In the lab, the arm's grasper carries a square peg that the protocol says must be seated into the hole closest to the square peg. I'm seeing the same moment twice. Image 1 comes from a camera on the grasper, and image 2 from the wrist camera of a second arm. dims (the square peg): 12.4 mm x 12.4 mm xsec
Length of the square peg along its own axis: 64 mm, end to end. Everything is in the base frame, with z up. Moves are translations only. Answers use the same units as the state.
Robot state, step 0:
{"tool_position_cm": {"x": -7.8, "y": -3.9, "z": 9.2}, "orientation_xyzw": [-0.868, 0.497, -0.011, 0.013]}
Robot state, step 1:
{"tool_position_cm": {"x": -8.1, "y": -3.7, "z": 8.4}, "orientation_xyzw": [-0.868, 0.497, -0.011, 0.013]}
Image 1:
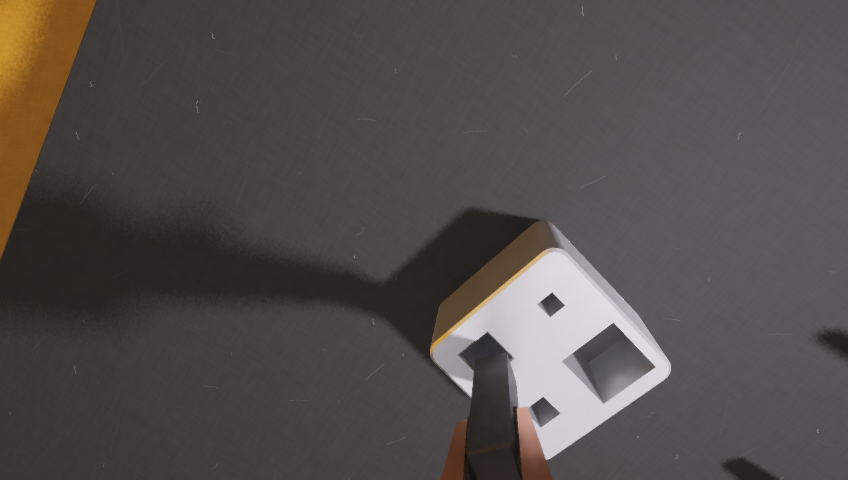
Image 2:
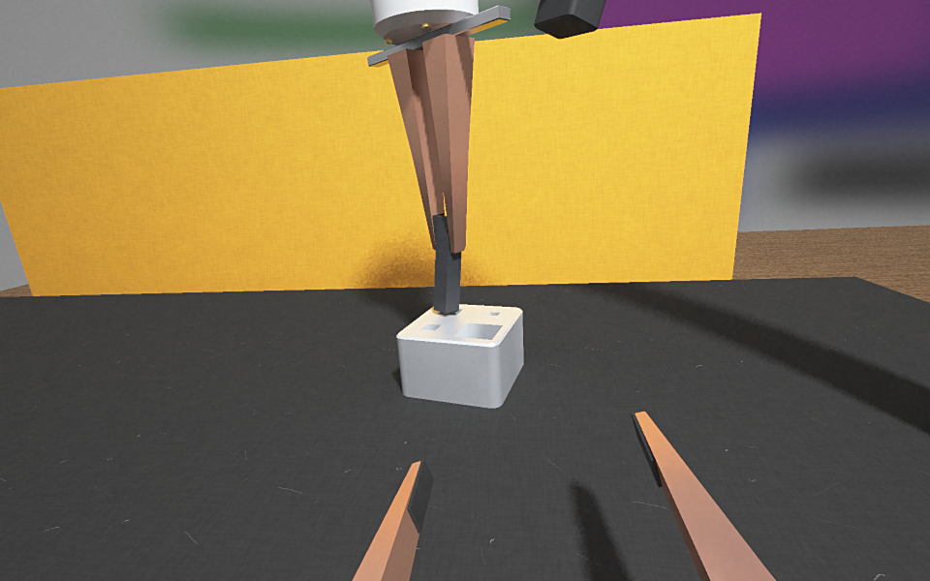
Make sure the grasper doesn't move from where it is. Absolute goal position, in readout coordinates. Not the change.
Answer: {"x": -8.1, "y": -3.7, "z": 8.4}
